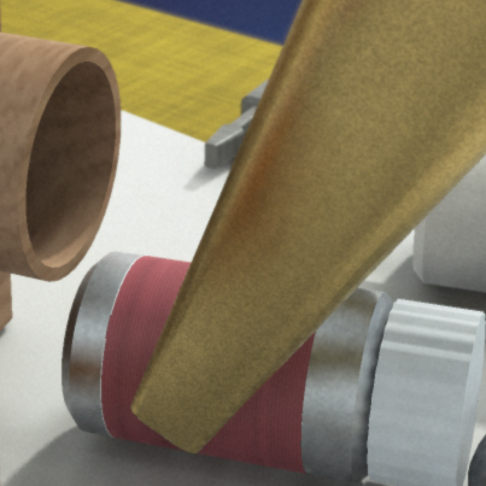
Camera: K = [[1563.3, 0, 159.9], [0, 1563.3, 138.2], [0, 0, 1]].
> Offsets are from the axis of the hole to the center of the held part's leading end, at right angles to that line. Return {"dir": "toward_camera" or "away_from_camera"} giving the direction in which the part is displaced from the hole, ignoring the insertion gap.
{"dir": "away_from_camera"}

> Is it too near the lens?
No

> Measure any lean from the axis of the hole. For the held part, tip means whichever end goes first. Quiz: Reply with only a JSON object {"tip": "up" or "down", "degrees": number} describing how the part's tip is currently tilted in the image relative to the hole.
{"tip": "down", "degrees": 3}

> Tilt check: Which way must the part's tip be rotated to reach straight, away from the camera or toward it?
The tip must be rotated 3° away from the camera.

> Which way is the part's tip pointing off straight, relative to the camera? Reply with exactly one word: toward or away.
toward
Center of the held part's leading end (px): (89, 338)
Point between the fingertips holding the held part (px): (208, 366)
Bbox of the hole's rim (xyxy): [25, 61, 115, 267]
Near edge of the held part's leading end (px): (64, 337)
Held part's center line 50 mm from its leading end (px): (423, 395)
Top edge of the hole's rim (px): (95, 63)
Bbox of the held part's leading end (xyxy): [61, 262, 115, 415]
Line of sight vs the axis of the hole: 67°
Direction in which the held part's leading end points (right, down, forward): [-0.95, -0.12, 0.29]
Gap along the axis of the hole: 1.6 mm
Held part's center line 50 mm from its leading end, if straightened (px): (417, 415)
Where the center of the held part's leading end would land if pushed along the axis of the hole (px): (79, 336)
